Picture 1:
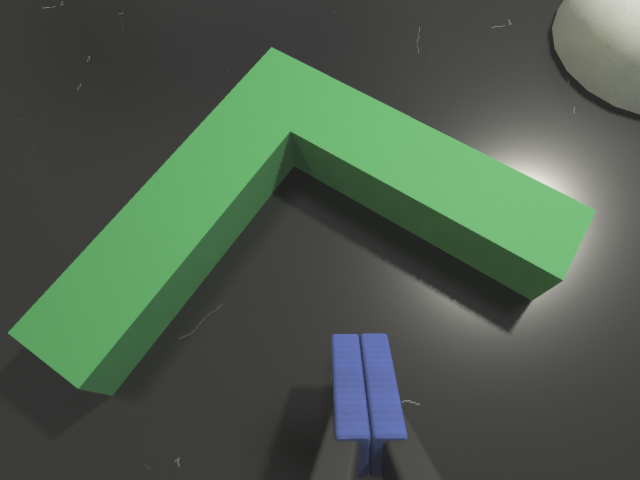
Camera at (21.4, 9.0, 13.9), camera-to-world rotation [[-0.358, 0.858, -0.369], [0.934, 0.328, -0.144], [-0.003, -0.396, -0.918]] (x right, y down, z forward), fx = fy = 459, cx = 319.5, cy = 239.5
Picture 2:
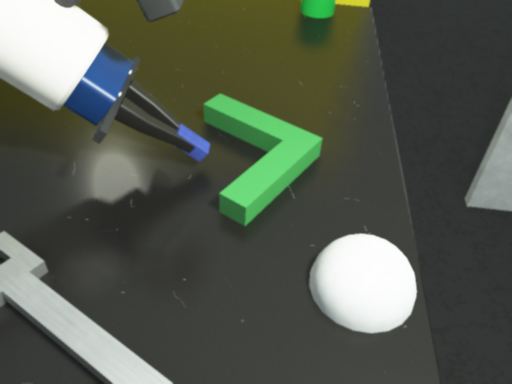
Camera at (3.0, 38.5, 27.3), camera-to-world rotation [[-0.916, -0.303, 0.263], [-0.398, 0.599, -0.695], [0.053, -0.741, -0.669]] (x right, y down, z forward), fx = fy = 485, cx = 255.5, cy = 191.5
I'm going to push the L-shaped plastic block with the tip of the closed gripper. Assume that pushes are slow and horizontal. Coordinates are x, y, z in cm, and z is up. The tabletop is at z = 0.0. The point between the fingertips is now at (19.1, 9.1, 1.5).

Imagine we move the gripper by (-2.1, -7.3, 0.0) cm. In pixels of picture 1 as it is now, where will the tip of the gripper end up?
(154, 198)

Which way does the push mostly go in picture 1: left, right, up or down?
left

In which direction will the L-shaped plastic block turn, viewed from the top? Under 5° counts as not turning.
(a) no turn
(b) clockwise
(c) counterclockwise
b
